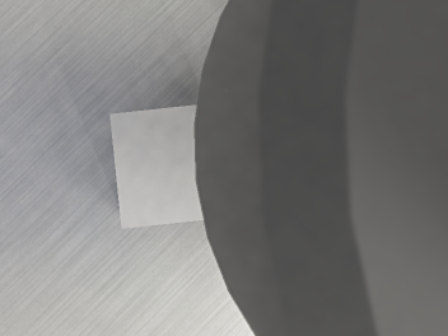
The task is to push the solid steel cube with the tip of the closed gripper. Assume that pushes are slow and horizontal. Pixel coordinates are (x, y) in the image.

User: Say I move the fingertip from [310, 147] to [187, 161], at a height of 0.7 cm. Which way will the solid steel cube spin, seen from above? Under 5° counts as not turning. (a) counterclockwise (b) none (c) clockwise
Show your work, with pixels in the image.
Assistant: In the image, it goes mostly left.
The center of mass is at [169, 163].
The push's line passes through the center of mass.
Pushing left, through the center of mass, slides it with almost no turn.
Answer: b
